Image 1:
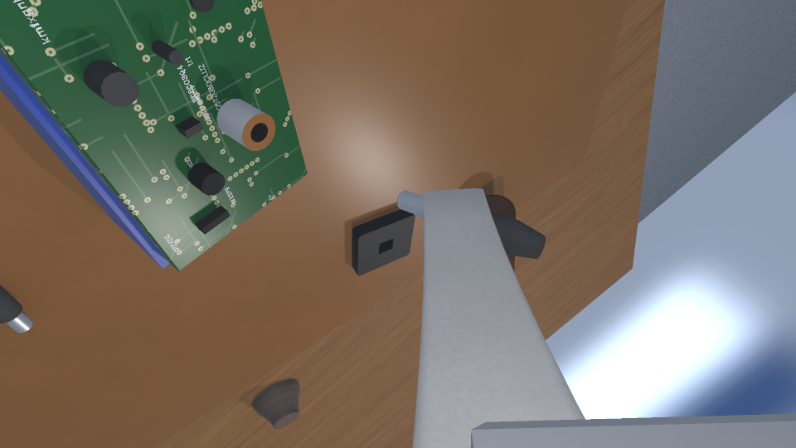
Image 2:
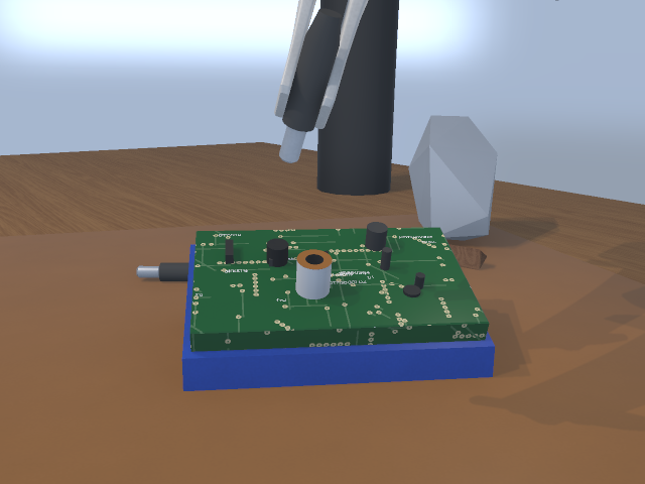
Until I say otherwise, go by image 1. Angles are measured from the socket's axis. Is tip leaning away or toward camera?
away
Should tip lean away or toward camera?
toward
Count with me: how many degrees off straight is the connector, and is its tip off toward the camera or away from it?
8.9 degrees, away from the camera.
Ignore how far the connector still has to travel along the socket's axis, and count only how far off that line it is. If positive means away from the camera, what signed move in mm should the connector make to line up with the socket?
-16 mm
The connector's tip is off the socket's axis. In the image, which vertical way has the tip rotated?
Down
